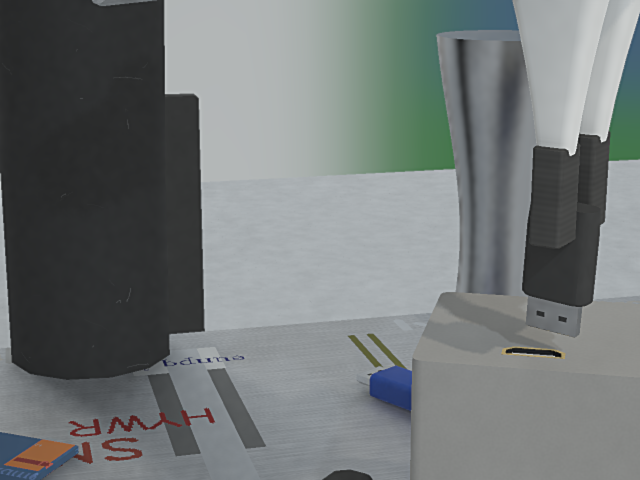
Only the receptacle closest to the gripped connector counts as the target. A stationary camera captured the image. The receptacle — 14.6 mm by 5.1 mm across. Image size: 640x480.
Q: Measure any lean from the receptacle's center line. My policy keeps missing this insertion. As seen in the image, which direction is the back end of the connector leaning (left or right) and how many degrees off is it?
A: Right, 2 degrees

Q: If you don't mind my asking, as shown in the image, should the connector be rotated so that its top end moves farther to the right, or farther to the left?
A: Its top end should move 2° farther to the left.

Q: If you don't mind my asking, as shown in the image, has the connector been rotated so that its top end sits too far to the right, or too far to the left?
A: Its top end sits 2° too far to the right.

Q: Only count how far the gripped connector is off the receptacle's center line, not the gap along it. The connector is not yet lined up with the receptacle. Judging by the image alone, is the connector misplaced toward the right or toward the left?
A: Toward the right

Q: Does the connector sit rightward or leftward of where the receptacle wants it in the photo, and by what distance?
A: Rightward, 4.9 mm

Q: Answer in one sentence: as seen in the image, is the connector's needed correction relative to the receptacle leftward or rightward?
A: Its needed correction is leftward.

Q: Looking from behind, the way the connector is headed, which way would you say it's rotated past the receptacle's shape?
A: Clockwise.

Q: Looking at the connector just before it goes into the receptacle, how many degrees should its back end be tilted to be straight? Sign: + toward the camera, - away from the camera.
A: -4°

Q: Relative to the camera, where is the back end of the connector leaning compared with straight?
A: Toward the camera

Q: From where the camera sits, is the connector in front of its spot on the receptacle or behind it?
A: in front
